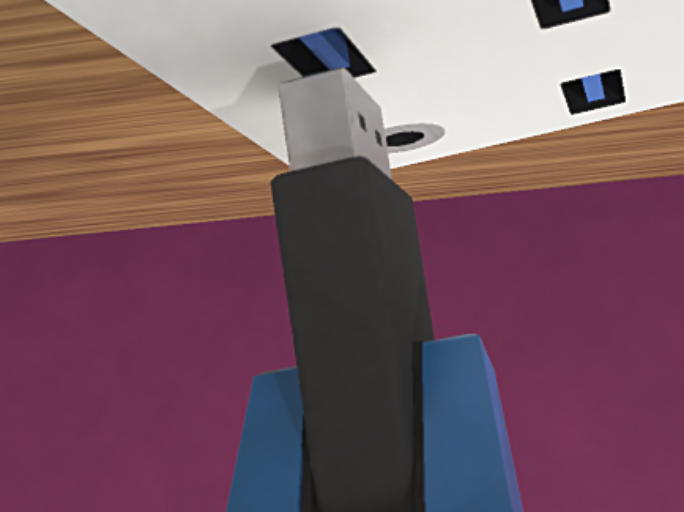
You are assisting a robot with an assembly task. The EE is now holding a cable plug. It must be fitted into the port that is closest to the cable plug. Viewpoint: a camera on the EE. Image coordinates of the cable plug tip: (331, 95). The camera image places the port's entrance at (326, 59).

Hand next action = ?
It's lined up and straight, so push it straight in.
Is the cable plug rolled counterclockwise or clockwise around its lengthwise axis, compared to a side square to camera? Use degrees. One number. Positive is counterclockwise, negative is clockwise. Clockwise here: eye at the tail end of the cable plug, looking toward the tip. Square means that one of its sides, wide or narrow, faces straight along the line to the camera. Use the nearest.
15
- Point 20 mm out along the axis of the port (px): (354, 243)
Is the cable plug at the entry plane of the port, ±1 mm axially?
No
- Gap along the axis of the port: 4 mm
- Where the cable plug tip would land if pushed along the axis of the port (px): (325, 59)
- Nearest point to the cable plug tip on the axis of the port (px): (331, 95)
